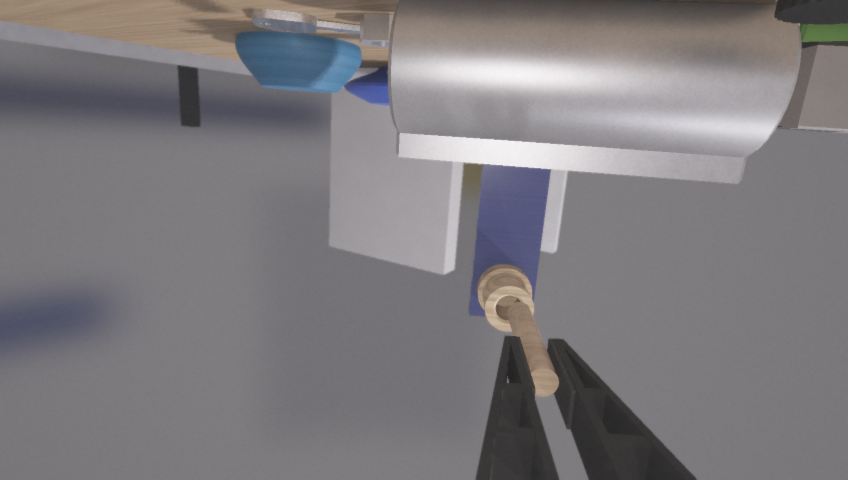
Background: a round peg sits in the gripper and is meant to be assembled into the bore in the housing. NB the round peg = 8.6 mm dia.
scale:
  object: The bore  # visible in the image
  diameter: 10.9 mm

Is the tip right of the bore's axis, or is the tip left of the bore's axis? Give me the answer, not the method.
Right

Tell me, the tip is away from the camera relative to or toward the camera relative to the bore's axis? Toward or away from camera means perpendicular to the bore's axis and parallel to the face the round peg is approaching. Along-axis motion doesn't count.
Toward

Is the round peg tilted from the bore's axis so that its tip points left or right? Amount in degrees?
0°
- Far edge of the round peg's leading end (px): (522, 323)
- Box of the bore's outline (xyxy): [495, 296, 523, 321]
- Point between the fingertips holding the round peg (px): (532, 353)
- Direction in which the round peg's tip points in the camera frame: [0.06, -0.24, 0.97]
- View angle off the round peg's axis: 24°
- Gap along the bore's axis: 13 mm
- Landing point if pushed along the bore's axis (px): (514, 299)
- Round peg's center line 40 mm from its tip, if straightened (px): (537, 366)
